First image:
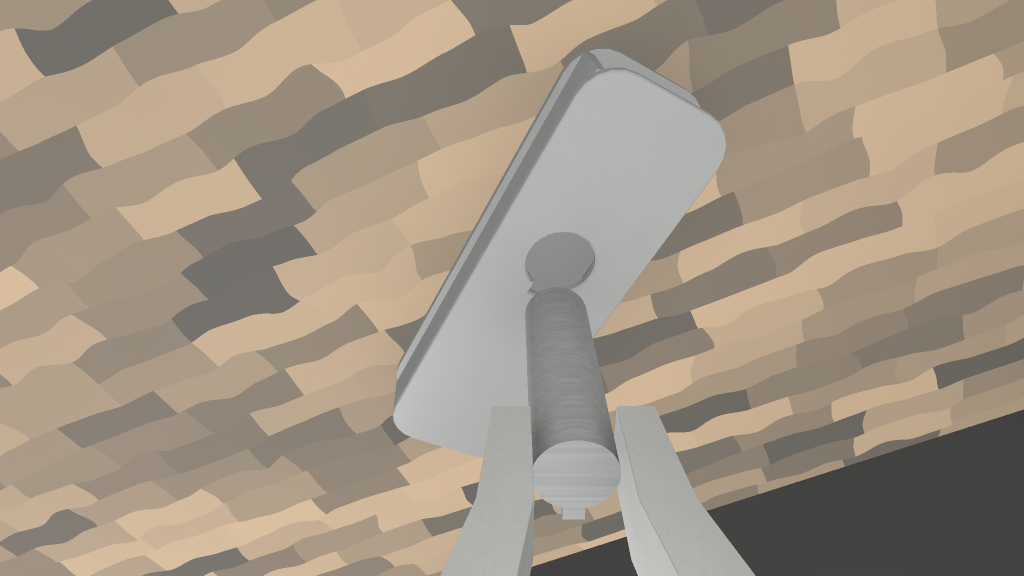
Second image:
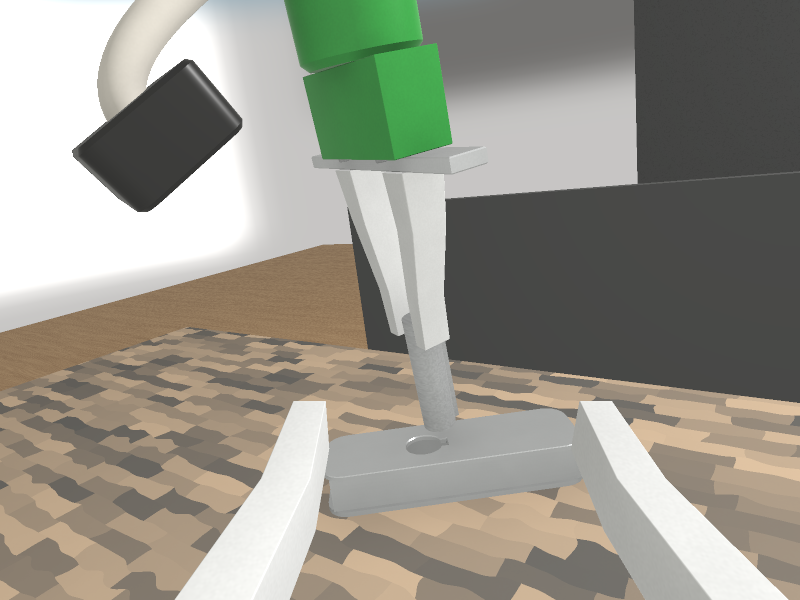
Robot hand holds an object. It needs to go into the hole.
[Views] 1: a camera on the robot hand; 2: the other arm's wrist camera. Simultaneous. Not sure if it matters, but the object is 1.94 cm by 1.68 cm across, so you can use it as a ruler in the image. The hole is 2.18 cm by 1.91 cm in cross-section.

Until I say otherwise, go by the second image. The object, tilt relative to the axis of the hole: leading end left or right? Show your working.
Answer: Leading end at (439, 422)
30 mm back along its center line: (429, 373)
If it were straight, that would be at (433, 369)
The difference has a component of 4.3 px left
At about 1.97 px/mm, that's 4.3 / 1.97 = 2.2 mm
Its back end leans asin(2.2 / 30) = 4° that way, so its leading end points right
Final answer: Right
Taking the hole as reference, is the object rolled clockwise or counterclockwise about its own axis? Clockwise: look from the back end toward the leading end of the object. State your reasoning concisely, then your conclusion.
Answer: Across its leading end, its midline runs from (424, 430) to (454, 414)
Matched to the hole, that would run from (421, 426) to (457, 418)
So it's rolled about 28° counterclockwise
Final answer: Counterclockwise
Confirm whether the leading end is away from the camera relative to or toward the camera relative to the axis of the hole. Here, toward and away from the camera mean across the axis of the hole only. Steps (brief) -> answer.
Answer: The second image: leading end at (439, 422), hole at (423, 444)
The first image: leading end at (555, 314), hole at (561, 263)
Let g be the gap along the axis, d the offset away from the second image's camera, and s the offset to the right in the second image
s ≈ 9.8 mm
In the second image it looks 10.1 mm out along the axis: 0.88 g + 0.48 d - 0.01 s = 10.1
In the first image it looks -4.9 mm across the axis (right is positive): 0.7 d - 0.72 s = -4.9
Solving: g = 9.9 mm, d = 3.1 mm
Final answer: Away
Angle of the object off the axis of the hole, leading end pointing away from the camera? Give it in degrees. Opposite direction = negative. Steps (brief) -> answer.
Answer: If it were straight, the object would be seen about 63° from end-on
It's seen about 56° from end-on
Its back end leans 63 - 56 = 7° toward the camera, so its leading end points away from the camera
Final answer: +7
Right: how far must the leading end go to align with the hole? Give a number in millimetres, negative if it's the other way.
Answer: -9.8
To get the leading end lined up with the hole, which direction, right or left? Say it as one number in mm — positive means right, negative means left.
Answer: -9.8
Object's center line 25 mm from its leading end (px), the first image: (562, 366)
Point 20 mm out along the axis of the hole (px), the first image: (572, 306)
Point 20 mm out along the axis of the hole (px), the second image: (419, 409)
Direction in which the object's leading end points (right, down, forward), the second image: [0.19, 0.91, 0.36]
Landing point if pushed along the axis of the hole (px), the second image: (441, 439)
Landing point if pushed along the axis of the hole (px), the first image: (551, 293)
